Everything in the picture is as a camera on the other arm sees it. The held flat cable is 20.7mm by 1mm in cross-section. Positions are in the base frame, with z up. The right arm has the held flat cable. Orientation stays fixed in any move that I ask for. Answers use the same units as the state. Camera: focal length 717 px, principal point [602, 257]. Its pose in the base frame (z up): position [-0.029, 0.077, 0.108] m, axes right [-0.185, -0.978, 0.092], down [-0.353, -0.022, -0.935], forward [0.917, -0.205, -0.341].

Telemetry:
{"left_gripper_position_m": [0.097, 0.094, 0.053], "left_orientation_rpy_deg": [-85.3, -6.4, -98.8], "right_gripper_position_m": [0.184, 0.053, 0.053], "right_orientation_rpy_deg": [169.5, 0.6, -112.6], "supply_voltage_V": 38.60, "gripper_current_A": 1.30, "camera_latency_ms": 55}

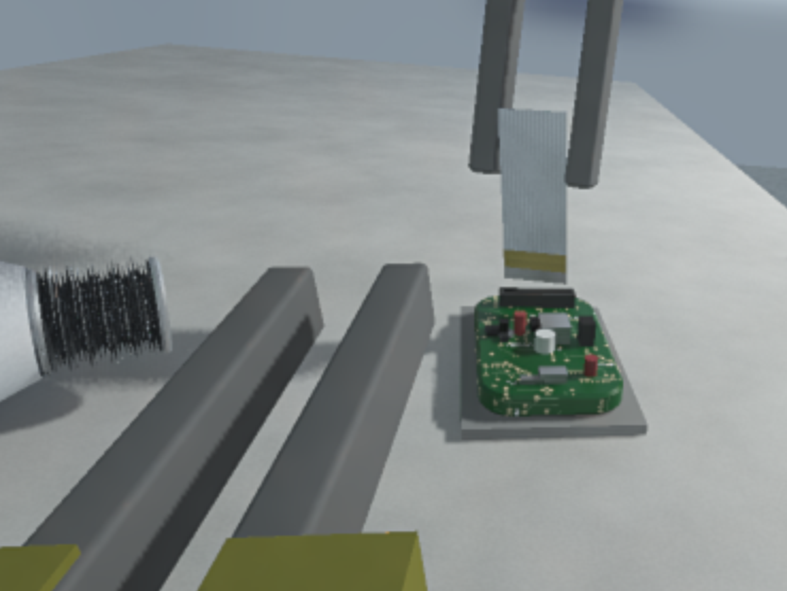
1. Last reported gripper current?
1.30 A

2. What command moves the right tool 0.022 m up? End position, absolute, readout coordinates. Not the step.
[0.184, 0.053, 0.075]
